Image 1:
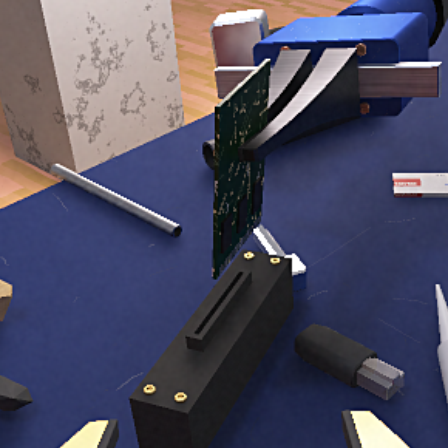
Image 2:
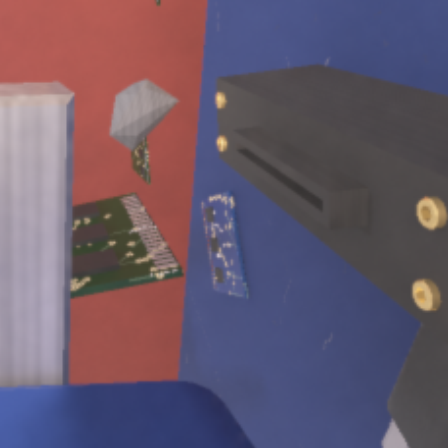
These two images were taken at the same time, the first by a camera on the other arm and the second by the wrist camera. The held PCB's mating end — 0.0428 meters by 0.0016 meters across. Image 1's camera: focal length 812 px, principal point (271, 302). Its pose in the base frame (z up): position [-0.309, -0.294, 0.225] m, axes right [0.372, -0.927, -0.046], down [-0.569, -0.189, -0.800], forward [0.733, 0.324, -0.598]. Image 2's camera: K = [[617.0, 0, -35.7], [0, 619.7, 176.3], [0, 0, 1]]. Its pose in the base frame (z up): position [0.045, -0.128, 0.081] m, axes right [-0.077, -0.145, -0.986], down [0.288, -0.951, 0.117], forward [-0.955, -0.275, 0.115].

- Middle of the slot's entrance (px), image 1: (220, 301)
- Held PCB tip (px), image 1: (237, 248)
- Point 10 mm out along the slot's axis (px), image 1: (217, 281)
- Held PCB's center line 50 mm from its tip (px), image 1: (242, 128)
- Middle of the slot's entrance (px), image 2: (272, 171)
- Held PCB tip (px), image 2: (156, 227)
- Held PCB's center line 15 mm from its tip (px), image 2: (83, 242)
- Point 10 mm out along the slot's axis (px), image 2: (221, 176)
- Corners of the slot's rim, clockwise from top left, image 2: (235, 141), (323, 200), (323, 212), (235, 149)
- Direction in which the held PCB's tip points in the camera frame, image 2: [0.96, -0.22, -0.14]
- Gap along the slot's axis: 24.4 mm
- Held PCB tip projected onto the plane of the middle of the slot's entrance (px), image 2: (279, 214)
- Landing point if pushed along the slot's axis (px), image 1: (242, 300)
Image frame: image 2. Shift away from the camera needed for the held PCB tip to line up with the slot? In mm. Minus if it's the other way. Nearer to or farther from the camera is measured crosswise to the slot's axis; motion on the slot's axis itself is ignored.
+0.5
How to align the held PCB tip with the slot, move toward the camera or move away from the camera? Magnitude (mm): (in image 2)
Away, 0.5 mm
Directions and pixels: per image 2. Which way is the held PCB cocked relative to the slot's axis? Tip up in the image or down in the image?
Up
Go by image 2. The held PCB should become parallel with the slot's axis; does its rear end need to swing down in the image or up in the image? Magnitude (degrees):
Up, 6°
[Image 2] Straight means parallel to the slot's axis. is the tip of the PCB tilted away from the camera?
no
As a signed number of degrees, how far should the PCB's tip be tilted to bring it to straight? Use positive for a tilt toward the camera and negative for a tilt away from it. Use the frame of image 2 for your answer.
-2°
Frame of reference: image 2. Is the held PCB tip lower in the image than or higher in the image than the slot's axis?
Lower
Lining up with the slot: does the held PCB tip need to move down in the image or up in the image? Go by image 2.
Up
